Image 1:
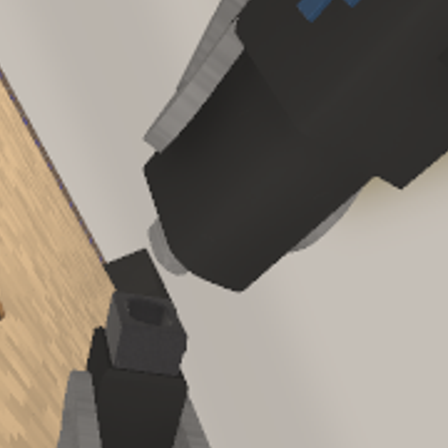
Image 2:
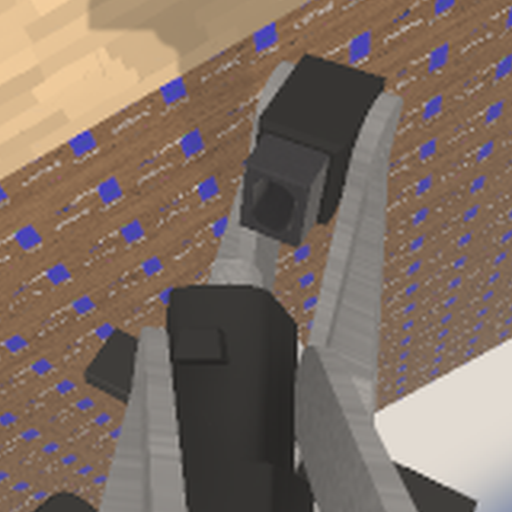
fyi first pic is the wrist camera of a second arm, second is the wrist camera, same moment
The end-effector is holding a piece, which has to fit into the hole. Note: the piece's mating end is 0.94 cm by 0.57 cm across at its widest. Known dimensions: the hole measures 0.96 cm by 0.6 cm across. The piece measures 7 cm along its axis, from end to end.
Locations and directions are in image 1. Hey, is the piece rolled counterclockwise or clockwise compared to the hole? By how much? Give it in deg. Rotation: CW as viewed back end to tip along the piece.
Counterclockwise, 15°
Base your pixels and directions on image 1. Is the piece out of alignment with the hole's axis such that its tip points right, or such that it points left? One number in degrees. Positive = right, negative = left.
-27
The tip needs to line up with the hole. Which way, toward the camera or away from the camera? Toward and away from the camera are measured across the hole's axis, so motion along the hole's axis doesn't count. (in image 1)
Away
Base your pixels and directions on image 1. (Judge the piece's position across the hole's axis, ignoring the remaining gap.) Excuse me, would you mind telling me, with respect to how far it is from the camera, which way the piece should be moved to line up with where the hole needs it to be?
Farther from the camera
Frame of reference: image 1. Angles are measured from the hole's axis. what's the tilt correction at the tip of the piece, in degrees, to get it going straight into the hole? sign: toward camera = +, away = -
+15°
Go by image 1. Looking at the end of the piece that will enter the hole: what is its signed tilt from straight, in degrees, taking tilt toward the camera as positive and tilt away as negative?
-15°
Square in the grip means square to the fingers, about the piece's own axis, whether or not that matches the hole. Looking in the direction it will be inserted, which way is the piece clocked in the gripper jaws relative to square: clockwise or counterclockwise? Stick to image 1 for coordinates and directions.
Counterclockwise
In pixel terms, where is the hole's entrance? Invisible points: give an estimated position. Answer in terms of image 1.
[148, 310]
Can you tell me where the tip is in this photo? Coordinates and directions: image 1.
[166, 251]
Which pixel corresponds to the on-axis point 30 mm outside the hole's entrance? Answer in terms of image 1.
[196, 102]
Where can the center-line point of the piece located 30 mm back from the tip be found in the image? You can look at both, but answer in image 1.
[337, 74]
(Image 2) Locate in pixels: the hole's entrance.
[271, 208]
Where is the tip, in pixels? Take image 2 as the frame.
[237, 269]
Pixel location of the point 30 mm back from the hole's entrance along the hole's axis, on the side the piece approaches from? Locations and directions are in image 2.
[165, 373]
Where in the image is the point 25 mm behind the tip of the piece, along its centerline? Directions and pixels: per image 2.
[228, 460]
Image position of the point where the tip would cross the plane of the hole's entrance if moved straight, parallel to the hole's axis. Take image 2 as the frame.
[269, 219]
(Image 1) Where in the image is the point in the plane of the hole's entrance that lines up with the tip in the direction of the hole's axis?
[150, 317]
